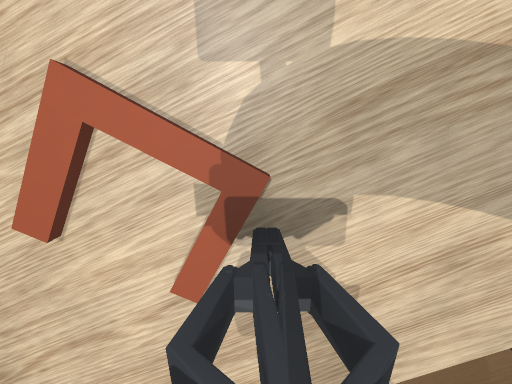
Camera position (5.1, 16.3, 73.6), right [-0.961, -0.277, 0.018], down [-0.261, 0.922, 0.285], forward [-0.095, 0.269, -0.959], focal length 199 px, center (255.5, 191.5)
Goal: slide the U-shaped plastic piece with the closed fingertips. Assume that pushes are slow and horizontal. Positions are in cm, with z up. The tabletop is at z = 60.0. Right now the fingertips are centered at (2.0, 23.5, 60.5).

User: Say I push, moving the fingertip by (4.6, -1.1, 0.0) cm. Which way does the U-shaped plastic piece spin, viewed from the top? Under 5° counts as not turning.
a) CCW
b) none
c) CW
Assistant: b
